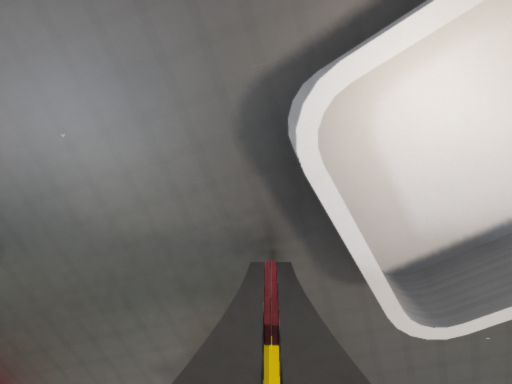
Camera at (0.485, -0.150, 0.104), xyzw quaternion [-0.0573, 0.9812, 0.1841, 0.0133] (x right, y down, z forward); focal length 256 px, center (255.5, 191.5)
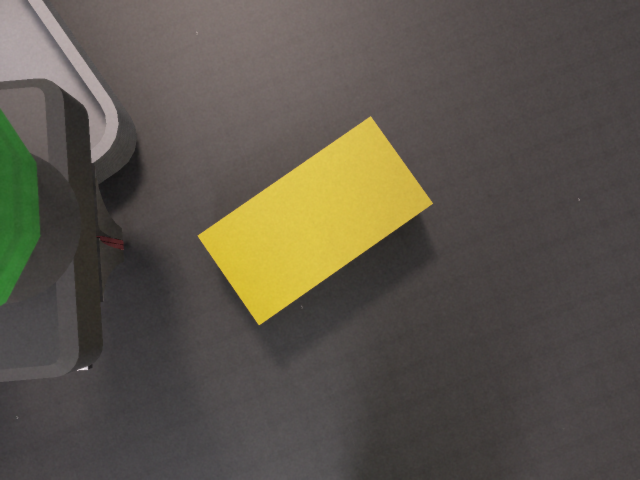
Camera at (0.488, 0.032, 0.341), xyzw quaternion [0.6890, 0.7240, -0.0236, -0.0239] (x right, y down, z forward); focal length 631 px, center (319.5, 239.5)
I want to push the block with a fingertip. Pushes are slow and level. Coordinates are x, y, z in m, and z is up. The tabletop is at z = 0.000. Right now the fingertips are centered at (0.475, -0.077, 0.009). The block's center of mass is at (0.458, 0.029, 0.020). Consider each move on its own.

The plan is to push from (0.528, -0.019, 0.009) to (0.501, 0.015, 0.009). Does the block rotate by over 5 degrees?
Yes

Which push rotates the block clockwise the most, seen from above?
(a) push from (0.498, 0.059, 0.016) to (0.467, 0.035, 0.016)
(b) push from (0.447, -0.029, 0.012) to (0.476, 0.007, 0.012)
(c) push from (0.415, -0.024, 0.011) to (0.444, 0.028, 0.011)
(c)

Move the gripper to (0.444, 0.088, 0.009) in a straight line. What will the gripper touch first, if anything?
The block
